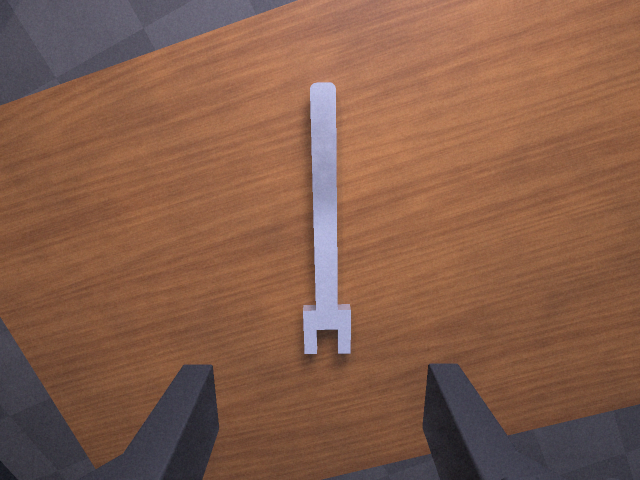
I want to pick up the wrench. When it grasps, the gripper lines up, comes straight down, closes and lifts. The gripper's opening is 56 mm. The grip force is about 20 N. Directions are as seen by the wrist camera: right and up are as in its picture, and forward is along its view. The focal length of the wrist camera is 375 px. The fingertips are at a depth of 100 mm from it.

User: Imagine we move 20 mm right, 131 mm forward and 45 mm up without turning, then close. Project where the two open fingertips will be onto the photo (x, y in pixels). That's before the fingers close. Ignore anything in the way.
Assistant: [306, 236] and [397, 235]

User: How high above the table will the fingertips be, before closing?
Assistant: 2 mm

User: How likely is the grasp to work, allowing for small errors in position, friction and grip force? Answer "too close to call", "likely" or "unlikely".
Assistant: likely

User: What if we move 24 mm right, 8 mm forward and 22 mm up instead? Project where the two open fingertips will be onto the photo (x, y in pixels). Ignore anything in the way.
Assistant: [305, 311] and [499, 310]

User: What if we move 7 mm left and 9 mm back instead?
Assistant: [179, 412] and [408, 410]

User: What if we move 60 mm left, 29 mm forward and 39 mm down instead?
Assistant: [65, 474] and [227, 474]

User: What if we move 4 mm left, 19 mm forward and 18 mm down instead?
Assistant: [221, 428] and [396, 427]

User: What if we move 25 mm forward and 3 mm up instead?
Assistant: [236, 359] and [404, 358]

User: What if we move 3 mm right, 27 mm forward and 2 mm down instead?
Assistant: [245, 372] and [410, 371]

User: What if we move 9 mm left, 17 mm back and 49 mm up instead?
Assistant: [155, 210] and [408, 208]
